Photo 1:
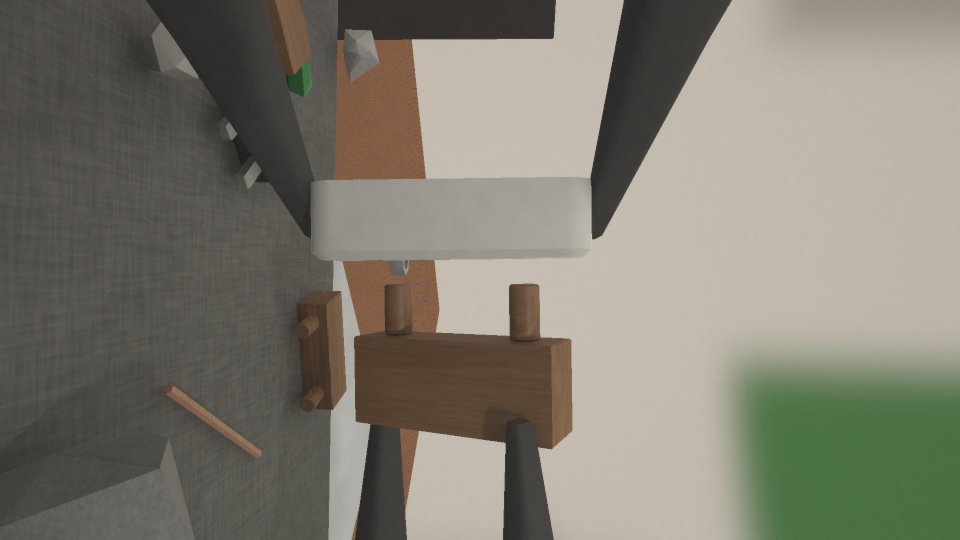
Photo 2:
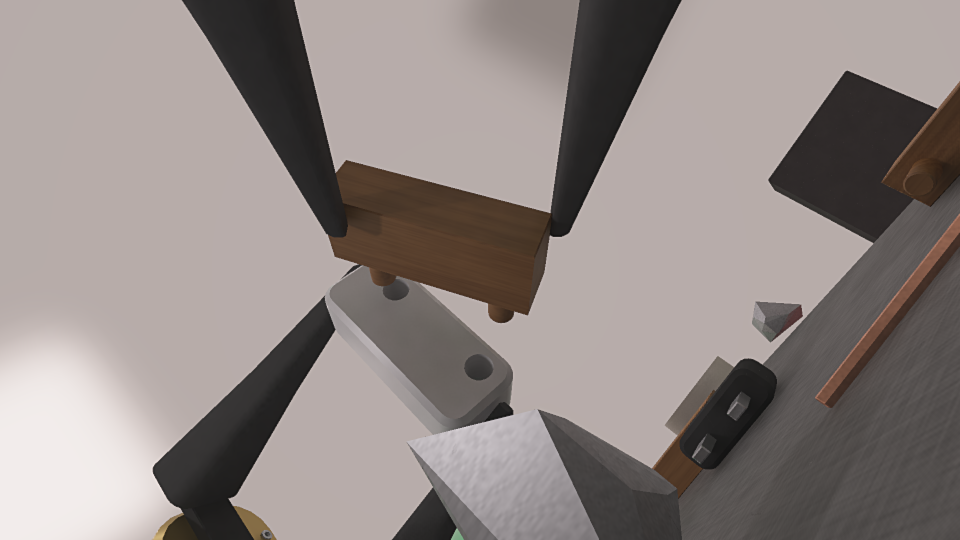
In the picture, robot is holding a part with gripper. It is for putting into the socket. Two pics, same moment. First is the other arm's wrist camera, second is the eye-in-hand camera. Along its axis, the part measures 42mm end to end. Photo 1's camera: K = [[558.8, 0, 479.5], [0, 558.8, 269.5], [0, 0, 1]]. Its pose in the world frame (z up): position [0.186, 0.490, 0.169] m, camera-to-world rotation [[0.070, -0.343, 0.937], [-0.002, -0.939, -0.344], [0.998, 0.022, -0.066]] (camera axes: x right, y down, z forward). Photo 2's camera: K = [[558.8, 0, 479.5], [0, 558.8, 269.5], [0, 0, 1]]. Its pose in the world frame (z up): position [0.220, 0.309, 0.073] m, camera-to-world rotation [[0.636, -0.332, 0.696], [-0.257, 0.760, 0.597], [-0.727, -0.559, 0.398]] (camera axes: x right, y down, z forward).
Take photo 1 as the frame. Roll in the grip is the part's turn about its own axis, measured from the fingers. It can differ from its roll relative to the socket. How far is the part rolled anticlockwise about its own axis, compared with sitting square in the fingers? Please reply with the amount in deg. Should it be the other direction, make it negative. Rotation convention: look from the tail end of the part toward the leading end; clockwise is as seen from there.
-21

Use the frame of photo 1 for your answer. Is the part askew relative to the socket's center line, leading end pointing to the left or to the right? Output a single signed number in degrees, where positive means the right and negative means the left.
0

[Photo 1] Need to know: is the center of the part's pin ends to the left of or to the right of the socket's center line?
Right

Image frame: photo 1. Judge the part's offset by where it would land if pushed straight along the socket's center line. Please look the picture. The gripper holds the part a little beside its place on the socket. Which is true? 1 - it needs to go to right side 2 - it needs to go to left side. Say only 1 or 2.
2

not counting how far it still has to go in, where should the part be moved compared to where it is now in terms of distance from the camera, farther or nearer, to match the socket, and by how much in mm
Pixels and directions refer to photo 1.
nearer, 6 mm

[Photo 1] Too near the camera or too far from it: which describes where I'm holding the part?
Too far from it.

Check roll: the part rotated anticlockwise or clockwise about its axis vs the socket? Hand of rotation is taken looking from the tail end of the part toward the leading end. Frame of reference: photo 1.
Anticlockwise
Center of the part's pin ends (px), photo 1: [457, 284]
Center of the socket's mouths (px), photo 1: [440, 259]
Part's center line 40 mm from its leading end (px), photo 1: [459, 420]
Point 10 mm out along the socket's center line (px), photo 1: [441, 294]
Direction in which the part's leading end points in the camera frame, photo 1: [-0.02, -1.00, -0.01]
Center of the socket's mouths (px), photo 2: [435, 326]
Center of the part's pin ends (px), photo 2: [441, 294]
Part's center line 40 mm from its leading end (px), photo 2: [433, 209]
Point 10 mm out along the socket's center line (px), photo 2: [433, 309]
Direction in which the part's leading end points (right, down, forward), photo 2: [0.00, 0.62, 0.78]
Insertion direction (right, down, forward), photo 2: [0.00, 0.62, 0.78]
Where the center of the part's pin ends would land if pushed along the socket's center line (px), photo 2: [442, 307]
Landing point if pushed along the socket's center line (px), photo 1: [457, 259]

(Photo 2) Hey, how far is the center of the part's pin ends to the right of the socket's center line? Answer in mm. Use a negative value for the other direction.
3
